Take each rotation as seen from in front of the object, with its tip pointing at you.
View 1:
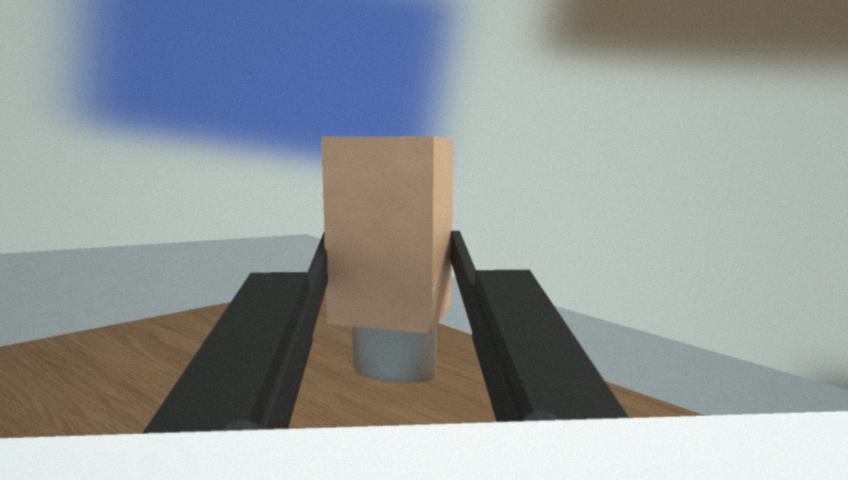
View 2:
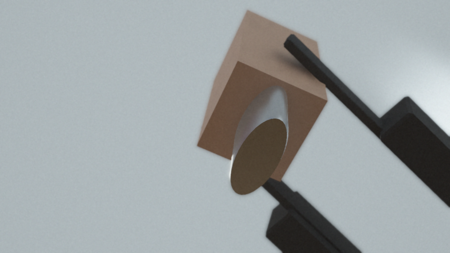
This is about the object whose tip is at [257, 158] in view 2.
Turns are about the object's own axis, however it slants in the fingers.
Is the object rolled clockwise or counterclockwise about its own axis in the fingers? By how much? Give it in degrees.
Counterclockwise, 17 degrees
